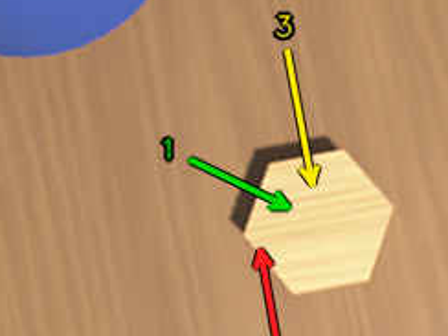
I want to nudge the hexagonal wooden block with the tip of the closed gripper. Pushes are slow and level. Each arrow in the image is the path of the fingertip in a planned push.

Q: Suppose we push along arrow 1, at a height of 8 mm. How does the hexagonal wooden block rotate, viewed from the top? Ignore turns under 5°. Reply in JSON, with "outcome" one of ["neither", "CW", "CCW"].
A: {"outcome": "neither"}
